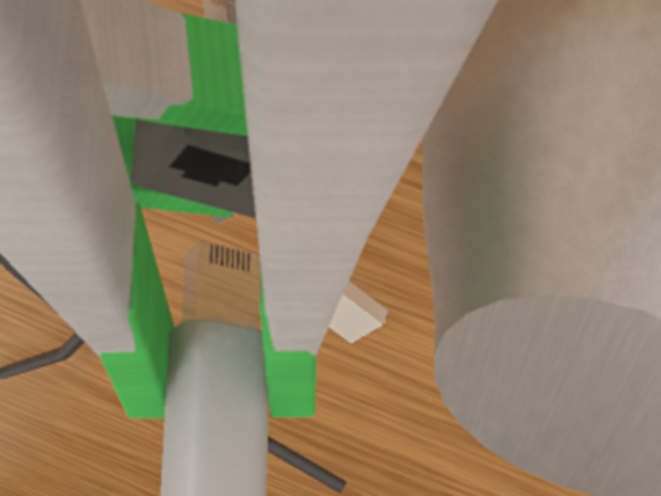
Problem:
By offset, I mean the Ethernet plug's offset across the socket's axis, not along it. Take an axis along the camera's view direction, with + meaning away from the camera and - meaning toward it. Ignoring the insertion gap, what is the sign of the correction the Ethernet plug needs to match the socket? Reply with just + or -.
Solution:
+
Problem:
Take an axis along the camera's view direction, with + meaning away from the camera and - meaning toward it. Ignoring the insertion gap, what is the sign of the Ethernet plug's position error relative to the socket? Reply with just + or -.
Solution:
-
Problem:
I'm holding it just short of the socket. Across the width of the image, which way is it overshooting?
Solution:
To the right.
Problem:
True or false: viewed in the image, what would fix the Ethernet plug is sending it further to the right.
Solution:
False
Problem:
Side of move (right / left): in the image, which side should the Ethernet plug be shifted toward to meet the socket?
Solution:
Left
